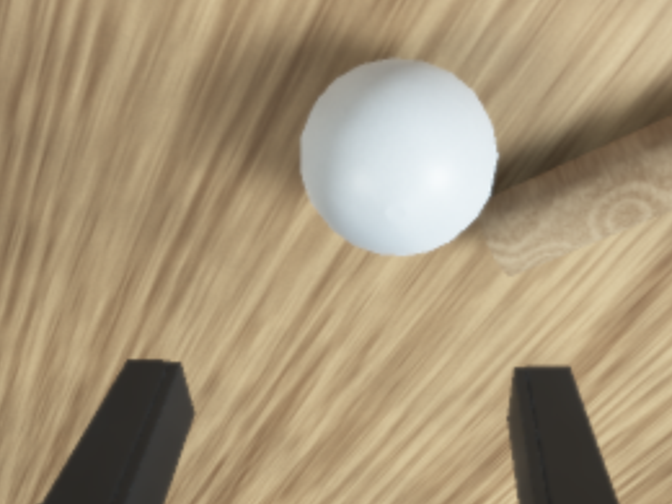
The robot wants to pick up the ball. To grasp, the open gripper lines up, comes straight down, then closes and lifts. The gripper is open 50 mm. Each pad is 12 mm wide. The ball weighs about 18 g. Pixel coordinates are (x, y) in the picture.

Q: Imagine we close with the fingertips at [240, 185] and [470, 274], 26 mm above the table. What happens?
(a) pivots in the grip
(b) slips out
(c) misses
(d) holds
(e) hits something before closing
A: b
